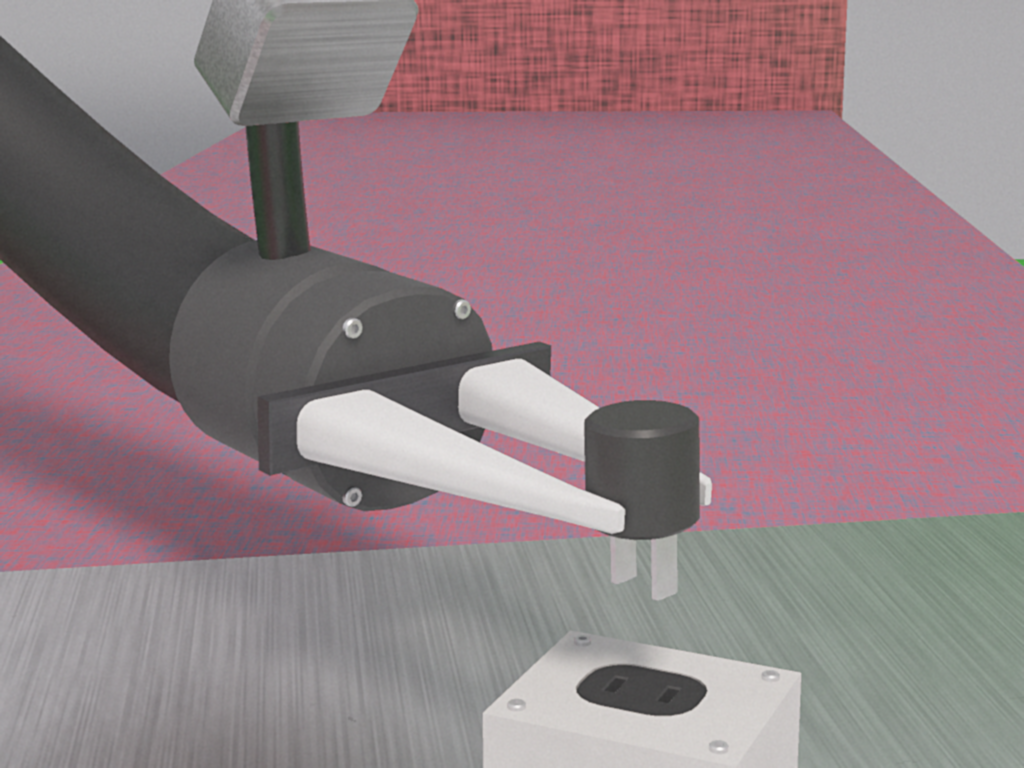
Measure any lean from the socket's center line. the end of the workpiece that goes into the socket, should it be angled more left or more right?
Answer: left
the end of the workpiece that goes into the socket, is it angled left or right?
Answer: right
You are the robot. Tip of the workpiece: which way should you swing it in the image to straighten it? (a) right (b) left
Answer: b
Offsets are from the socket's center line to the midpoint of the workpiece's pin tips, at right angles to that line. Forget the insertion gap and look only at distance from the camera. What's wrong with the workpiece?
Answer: Too far from the camera.
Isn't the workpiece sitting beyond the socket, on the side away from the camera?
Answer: Yes
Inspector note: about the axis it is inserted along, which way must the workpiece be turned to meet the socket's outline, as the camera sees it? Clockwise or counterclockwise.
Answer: counterclockwise
